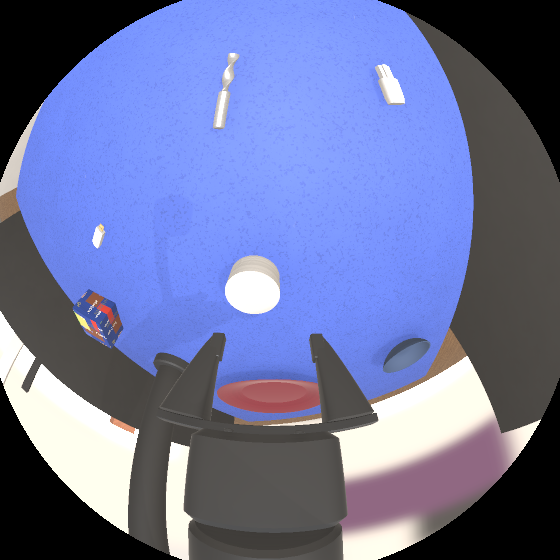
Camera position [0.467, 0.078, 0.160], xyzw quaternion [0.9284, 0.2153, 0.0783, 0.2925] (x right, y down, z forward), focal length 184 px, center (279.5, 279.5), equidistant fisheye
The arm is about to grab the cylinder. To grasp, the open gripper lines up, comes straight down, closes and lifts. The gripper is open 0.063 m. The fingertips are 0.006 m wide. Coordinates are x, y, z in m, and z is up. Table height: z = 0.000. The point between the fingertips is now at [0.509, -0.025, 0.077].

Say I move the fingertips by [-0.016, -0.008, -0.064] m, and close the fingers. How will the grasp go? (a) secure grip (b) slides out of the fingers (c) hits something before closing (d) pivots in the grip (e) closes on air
a
